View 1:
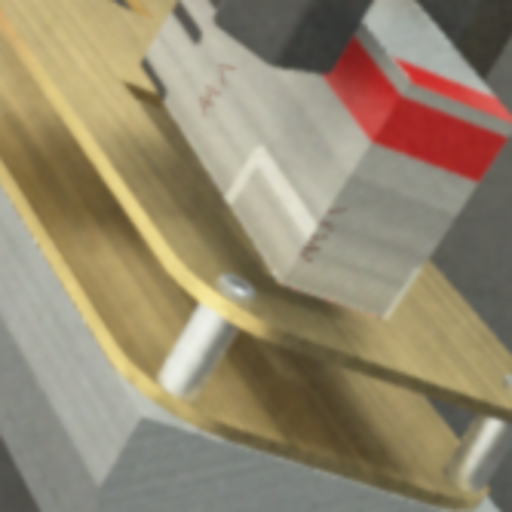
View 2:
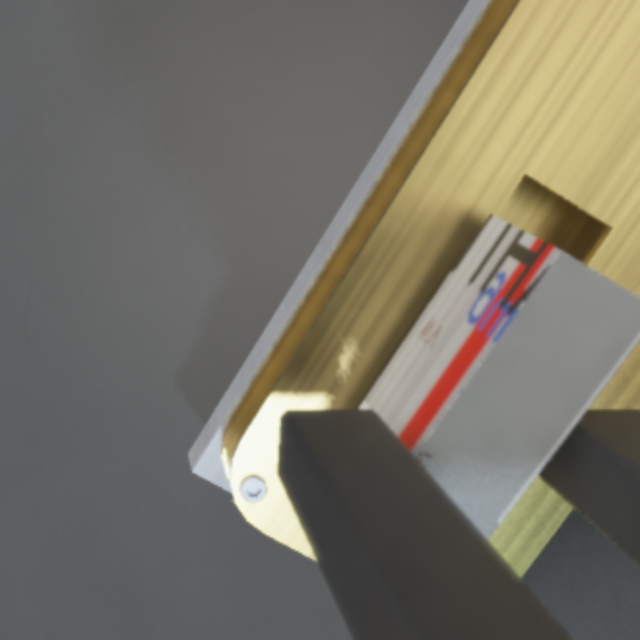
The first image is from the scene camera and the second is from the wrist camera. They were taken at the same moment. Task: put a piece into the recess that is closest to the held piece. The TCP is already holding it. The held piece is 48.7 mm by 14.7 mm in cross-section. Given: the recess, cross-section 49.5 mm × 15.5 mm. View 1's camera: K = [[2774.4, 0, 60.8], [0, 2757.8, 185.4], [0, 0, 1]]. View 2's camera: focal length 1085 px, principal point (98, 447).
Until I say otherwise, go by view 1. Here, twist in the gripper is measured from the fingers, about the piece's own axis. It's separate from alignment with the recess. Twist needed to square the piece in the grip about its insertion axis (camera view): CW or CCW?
CCW
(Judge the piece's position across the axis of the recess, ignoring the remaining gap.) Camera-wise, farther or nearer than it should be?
Nearer
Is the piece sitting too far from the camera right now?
No
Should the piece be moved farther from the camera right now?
Yes
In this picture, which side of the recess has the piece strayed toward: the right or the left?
It has strayed toward the right.
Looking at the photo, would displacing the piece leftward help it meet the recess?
Yes
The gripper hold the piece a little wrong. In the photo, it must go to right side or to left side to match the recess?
Left side
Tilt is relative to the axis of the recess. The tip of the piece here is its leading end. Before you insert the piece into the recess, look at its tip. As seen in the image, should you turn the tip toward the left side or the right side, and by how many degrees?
The right side, 2 degrees
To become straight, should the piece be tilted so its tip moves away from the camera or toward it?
It should be tilted so its tip moves toward the camera.
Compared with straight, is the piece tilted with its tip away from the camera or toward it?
It's tilted with its tip away from the camera.
